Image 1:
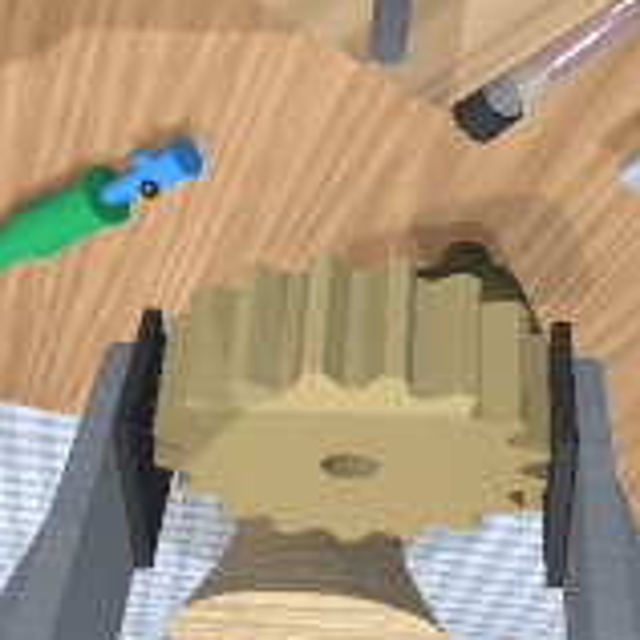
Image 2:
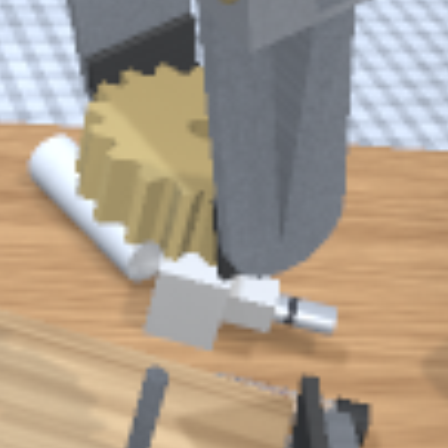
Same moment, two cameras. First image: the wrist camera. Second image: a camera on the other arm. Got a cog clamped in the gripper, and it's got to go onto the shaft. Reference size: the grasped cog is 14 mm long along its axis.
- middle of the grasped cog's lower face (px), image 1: (358, 354)
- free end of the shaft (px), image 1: (388, 52)
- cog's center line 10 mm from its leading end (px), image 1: (352, 435)
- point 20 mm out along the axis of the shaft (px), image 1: (379, 172)
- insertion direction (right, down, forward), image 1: [0.07, -0.83, 0.55]
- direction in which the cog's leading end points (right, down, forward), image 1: [0.06, -0.84, 0.54]
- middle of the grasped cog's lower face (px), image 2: (189, 191)
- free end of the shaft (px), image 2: (157, 374)
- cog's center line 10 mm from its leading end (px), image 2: (201, 146)
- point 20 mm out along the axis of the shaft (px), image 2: (177, 303)
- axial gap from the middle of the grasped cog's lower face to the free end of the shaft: 49.0 mm
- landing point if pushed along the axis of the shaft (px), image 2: (139, 381)
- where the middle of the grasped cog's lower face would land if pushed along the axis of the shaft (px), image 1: (383, 28)

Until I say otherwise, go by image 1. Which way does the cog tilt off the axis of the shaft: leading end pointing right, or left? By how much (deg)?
0°

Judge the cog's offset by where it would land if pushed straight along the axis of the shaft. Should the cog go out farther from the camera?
Yes

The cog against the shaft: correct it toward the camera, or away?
away
